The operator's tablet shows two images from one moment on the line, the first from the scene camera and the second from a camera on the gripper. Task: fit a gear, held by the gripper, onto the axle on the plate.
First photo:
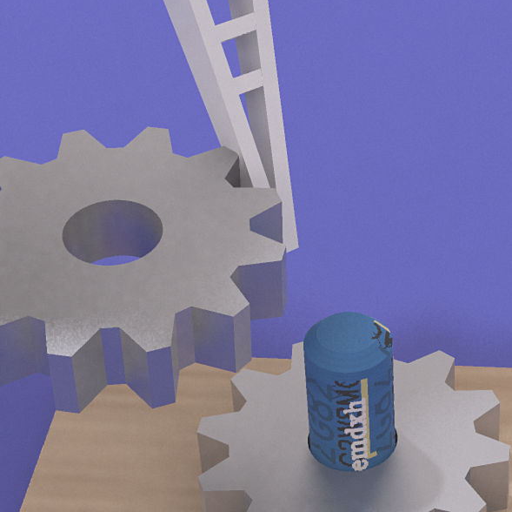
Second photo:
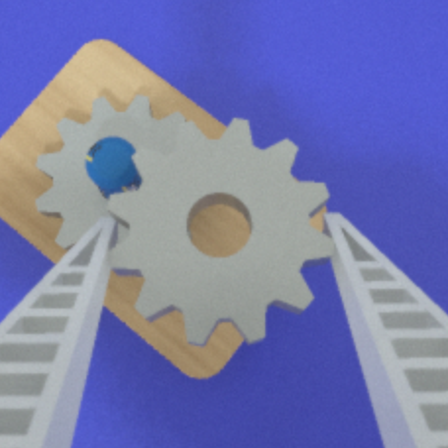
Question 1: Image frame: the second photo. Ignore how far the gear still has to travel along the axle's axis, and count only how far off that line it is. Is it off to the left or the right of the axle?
right

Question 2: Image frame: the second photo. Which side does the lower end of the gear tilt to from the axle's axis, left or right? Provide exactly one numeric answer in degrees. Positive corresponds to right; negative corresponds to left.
0

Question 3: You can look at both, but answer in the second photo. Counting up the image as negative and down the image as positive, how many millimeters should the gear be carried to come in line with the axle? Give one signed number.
-19.3 mm

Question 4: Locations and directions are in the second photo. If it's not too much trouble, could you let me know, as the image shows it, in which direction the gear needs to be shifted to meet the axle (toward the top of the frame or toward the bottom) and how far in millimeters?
Toward the top of the frame, 19.3 mm

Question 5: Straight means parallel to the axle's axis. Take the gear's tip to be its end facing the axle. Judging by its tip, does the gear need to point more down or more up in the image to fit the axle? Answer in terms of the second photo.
up

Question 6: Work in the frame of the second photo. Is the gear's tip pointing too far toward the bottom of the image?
Yes
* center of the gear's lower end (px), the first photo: (118, 287)
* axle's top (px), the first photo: (347, 332)
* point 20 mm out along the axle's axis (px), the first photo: (342, 223)
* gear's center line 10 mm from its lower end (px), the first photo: (113, 235)
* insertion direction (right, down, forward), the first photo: [0.01, 0.80, 0.59]
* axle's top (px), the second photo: (110, 160)
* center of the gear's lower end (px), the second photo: (219, 234)
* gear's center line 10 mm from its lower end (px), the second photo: (219, 225)
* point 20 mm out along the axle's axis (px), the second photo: (97, 139)
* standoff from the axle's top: 8.0 mm
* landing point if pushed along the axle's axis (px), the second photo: (219, 239)
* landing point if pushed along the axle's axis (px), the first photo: (125, 329)

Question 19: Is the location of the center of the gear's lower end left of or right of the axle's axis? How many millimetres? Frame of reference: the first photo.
left, 32.3 mm

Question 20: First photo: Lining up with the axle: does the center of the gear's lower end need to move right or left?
right
